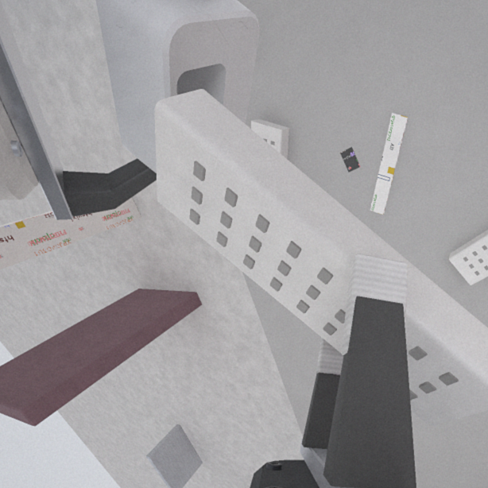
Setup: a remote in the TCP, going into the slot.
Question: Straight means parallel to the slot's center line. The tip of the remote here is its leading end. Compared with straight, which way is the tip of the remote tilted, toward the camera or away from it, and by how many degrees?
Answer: Toward the camera, 2°
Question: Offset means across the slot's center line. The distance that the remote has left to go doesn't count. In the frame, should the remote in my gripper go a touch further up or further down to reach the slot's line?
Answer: up
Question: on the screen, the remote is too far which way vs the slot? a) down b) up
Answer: a
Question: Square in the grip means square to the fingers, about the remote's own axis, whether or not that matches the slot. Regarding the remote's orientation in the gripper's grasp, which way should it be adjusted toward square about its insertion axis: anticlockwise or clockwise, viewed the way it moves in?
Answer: Anticlockwise
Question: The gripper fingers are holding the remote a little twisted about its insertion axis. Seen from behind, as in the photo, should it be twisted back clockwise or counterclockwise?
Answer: Counterclockwise
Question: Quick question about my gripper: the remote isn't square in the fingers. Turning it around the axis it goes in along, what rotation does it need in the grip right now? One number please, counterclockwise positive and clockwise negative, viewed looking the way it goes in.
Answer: 17°
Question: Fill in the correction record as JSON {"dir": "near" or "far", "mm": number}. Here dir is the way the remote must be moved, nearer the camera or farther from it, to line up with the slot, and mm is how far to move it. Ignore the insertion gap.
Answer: {"dir": "far", "mm": 16.8}
